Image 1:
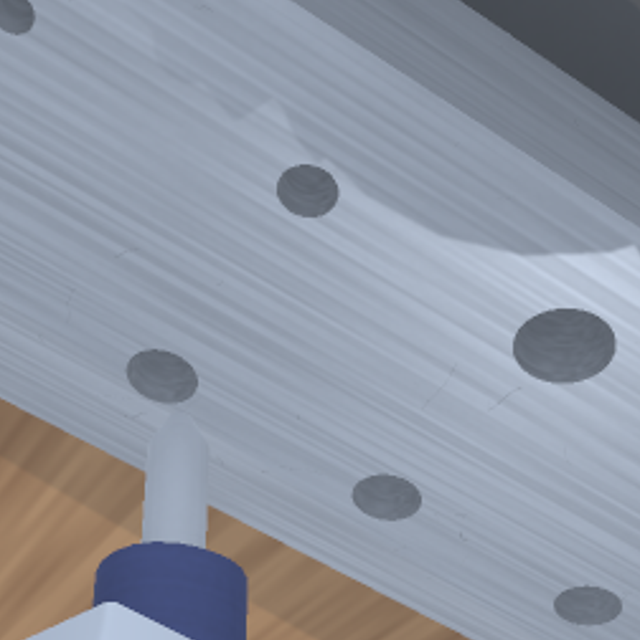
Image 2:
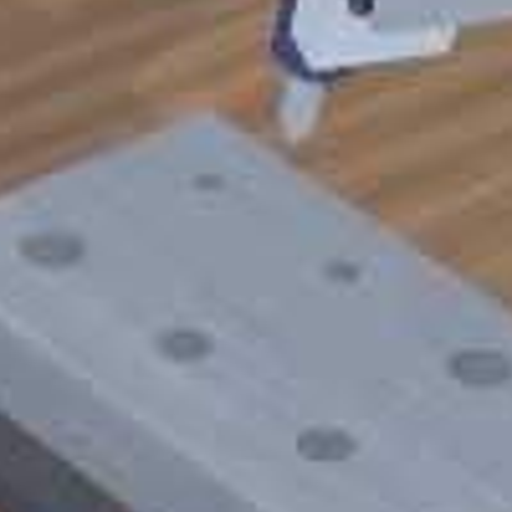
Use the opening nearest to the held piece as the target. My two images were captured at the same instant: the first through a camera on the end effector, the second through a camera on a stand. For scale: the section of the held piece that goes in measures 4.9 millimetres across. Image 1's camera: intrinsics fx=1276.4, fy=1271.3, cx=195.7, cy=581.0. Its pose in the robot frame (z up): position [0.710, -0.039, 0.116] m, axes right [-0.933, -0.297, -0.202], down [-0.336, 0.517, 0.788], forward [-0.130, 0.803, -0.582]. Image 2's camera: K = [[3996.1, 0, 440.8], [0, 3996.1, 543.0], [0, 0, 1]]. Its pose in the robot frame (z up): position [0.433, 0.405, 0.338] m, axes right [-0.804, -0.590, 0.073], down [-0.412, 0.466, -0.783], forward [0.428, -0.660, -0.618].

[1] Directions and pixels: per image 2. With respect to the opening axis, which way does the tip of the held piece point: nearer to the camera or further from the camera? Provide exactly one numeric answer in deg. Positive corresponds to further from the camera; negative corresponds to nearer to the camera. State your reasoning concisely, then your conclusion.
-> Tip at (293, 137)
10 mm back along its center line: (305, 82)
If it were straight, that would be at (297, 74)
The difference has a component of 6.4 px nearer to the camera
At about 3.98 px/mm, that's 6.4 / 3.98 = 1.6 mm
Its tail end leans asin(1.6 / 10) = 9° that way, so its tip points further from the camera
Answer: 9
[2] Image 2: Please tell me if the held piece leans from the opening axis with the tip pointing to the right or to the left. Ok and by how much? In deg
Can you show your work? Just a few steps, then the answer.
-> Tip at (293, 137)
10 mm back along its center line: (305, 82)
If it were straight, that would be at (297, 74)
The difference has a component of 9.3 px to the right
At about 7.52 px/mm, that's 9.3 / 7.52 = 1.2 mm
Its tail end leans asin(1.2 / 10) = 7° that way, so its tip points to the left
Answer: left, 7°
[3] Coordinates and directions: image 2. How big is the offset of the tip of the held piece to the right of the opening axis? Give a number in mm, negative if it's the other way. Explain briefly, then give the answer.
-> Tip at (293, 137), opening at (340, 272)
Gap along the axis ≈ 23.7 mm
Pushed straight in, it lands at (284, 282)
Its miss has a component of 55.2 px to the left
Scale that way ≈ 7.21 px/mm
Offset = 55.2 / 7.21 = 7.7 mm
Answer: -7.7
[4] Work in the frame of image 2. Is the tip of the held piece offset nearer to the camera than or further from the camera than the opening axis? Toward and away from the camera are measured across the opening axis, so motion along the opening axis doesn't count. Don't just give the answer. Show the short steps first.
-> Image 2: tip at (293, 137), opening at (340, 272)
Image 1: tip at (180, 419), opening at (307, 191)
Let g be the gap along the axis, d the offset away from image 2's camera, and s the offset to the right in image 2
s ≈ -7.7 mm
In image 2 it looks 17.6 mm out along the axis: 0.82 g + 0.57 d = 17.6
In image 1 it looks 19.2 mm out along the axis: 0.6 g - 0.72 d - 0.35 s = 19.2
Solving: g = 23.7 mm, d = -3.2 mm
Answer: nearer
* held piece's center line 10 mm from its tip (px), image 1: (174, 524)
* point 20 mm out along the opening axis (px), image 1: (268, 348)
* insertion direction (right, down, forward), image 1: [0.20, -0.79, 0.58]
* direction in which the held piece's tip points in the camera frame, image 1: [0.04, -0.87, 0.50]
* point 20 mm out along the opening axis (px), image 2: (349, 151)
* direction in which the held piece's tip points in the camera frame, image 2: [-0.19, 0.66, 0.73]
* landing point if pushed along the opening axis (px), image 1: (234, 233)
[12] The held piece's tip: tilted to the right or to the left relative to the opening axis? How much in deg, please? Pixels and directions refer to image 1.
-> left, 11°
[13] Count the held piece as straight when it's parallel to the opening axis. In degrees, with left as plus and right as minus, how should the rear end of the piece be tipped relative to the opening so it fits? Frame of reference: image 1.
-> +11°
